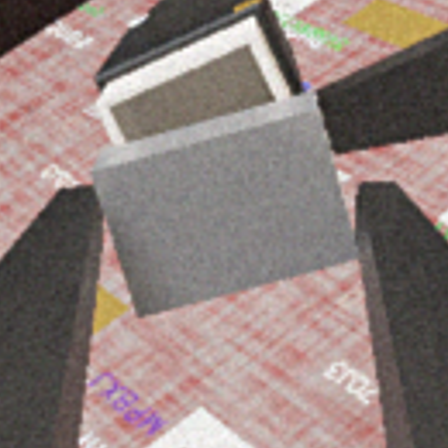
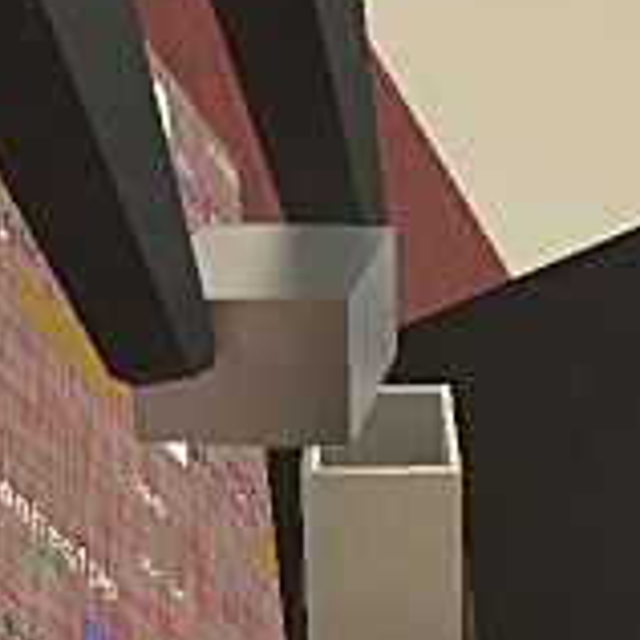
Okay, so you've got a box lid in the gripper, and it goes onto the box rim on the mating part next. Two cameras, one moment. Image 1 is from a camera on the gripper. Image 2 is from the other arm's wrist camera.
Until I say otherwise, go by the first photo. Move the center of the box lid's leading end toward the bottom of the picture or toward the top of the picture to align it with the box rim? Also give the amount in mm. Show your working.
Leading end at [229, 190], box rim at [198, 117]
Gap along the axis ≈ 3.3 mm
Pushed straight on, it lands at [229, 185]
Its miss has a component of 67.4 px toward the bottom of the picture
Scale that way ≈ 7.49 px/mm
Offset = 67.4 / 7.49 = 9.0 mm
Answer: Up, 9.0 mm
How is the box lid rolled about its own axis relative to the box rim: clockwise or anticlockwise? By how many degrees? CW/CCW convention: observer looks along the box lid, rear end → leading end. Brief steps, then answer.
Across its leading end, its midline runs from [125, 218] to [335, 161]
Matched to the box rim, that would run from [131, 233] to [329, 145]
So it's rolled about 9° clockwise
Answer: Clockwise, 9°
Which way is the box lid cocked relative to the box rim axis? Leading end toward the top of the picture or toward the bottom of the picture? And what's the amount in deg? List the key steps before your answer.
Leading end at [229, 190]
10 mm back along its center line: [226, 209]
If it were straight, that would be at [228, 208]
The difference has a component of 0.8 px toward the bottom of the picture
At about 7.94 px/mm, that's 0.8 / 7.94 = 0.1 mm
Its rear end leans asin(0.1 / 10) = 1° that way, so its leading end points toward the top of the picture
Answer: Up, 1°
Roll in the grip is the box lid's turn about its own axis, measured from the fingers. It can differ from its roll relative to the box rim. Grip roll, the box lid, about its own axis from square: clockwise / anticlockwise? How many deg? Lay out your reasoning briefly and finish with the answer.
Across its leading end, its midline runs from [125, 218] to [335, 161]
Square in the fingers, that would run from [120, 190] to [338, 189]
So it's rolled about 16° anticlockwise
Answer: Anticlockwise, 16°
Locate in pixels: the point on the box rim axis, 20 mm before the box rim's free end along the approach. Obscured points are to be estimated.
[193, 146]
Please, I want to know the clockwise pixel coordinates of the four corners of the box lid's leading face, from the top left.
[103, 149], [314, 90], [354, 230], [146, 286]
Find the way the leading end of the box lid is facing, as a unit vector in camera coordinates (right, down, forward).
[0.03, -0.13, 0.99]
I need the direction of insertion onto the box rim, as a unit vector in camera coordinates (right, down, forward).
[0.00, -0.12, 0.99]
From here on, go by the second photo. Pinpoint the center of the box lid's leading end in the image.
[274, 396]
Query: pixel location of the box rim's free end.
[380, 427]
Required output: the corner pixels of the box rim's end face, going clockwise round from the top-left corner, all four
[309, 388], [449, 385], [461, 471], [301, 475]
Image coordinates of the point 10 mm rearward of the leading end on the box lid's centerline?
[270, 293]
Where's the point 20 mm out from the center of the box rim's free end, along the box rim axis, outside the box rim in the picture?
[375, 221]
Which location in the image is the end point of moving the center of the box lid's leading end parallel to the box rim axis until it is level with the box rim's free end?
[276, 428]
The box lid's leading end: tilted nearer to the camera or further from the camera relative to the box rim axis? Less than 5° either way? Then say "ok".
ok
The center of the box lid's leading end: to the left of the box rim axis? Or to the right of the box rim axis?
Left
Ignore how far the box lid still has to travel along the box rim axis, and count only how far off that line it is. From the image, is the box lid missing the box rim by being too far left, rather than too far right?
Yes
